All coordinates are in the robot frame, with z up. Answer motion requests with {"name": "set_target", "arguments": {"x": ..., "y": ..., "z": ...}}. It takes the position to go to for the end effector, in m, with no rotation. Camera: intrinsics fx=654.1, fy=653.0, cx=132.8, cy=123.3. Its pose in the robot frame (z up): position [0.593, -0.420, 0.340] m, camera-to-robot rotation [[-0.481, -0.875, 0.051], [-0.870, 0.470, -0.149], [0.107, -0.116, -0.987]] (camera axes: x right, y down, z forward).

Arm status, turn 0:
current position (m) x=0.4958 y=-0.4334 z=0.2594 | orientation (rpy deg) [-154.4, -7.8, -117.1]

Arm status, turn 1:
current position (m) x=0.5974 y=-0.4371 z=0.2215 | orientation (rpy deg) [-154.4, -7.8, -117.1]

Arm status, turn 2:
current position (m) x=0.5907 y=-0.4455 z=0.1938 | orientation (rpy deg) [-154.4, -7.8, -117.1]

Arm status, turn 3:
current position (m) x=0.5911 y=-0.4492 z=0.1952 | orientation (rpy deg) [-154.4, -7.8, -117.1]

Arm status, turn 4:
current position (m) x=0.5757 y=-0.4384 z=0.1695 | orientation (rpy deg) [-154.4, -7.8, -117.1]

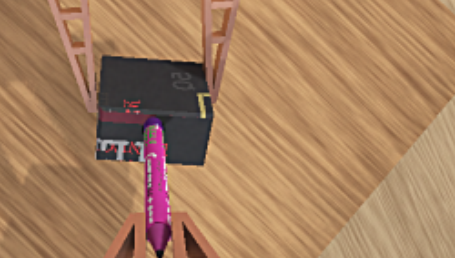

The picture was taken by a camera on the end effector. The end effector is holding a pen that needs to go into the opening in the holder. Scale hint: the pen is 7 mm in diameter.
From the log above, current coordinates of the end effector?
x=0.5757 y=-0.4384 z=0.1695

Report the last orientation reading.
[-154.4, -7.8, -117.1]

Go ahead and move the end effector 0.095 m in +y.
{"name": "set_target", "arguments": {"x": 0.5757, "y": -0.3434, "z": 0.1695}}
